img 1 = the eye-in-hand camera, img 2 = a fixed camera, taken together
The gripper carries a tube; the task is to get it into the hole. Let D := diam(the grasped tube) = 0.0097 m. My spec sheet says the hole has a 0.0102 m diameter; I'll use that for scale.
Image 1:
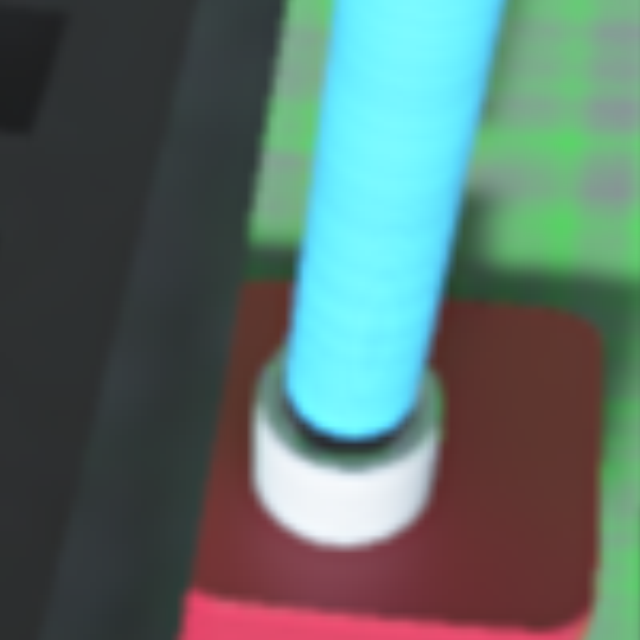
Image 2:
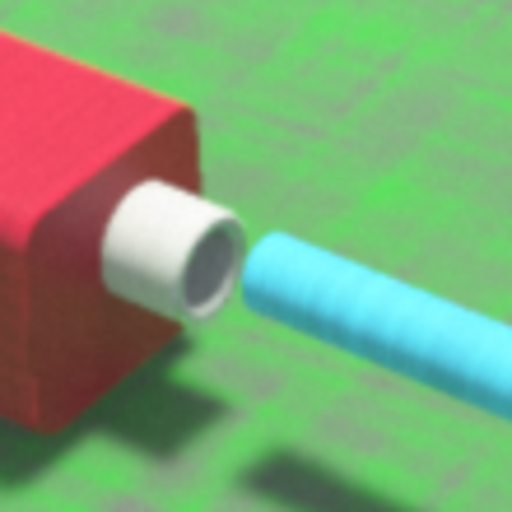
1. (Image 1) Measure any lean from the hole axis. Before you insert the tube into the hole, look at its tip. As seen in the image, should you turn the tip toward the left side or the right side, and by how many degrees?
The right side, 2.3 degrees
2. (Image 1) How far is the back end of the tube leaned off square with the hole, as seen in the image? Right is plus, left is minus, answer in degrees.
2.3°
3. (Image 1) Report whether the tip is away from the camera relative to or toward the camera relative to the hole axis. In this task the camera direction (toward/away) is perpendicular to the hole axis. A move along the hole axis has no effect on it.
Toward
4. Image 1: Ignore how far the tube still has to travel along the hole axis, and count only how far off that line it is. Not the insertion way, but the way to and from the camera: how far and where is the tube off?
3 mm too close to the camera
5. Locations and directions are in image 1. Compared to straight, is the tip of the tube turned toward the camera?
No
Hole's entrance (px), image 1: (350, 399)
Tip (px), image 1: (352, 378)
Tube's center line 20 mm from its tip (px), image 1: (378, 235)
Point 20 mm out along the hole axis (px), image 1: (363, 257)
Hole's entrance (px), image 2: (212, 270)
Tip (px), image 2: (267, 273)
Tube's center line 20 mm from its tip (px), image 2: (404, 330)
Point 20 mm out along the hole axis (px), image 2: (350, 328)
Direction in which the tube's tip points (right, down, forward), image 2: [-0.68, -0.26, 0.68]
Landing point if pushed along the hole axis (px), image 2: (210, 249)
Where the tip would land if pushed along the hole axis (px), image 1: (347, 433)
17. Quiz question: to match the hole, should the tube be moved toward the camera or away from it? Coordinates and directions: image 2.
Away from it
